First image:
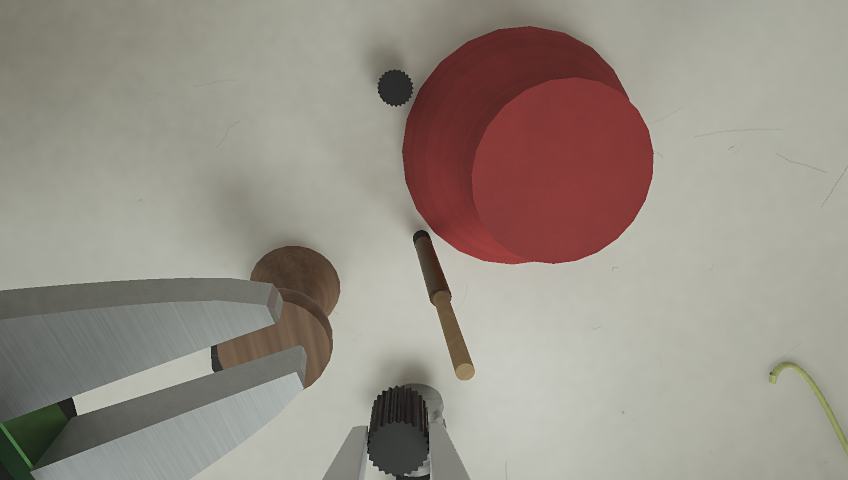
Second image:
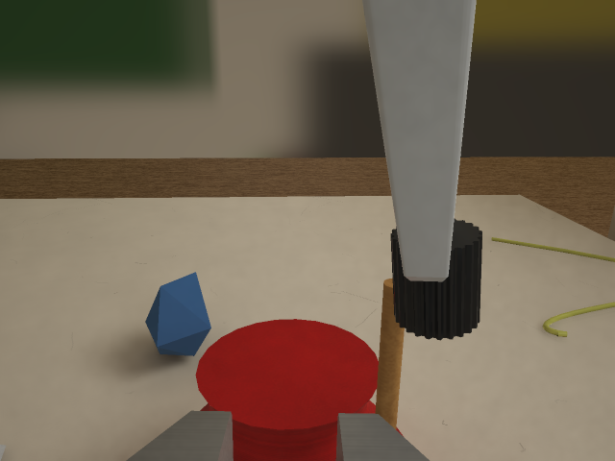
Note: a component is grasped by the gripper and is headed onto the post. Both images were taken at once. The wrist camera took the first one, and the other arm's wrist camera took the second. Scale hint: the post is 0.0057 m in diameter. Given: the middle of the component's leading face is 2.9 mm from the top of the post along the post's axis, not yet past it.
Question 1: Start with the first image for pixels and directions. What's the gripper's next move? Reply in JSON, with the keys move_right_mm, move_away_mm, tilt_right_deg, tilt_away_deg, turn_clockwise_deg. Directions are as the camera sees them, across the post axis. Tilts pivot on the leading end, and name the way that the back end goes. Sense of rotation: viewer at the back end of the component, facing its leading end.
{"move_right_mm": 20.5, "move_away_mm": -6.0, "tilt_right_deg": 4, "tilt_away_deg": 6, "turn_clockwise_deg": 0}
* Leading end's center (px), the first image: [399, 410]
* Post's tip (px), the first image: [465, 372]
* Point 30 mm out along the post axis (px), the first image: [489, 444]
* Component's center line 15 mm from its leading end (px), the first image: [398, 443]
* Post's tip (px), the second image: [395, 283]
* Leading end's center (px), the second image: [436, 315]
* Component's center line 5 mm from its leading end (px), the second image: [435, 293]
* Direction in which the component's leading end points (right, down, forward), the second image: [0.11, 0.93, 0.36]
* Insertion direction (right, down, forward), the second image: [-0.01, 0.95, 0.32]
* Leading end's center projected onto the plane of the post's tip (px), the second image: [434, 329]
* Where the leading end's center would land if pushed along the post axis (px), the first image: [399, 404]
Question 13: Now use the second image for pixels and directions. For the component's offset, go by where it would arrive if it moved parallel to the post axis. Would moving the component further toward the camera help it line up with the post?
No
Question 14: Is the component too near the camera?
Yes
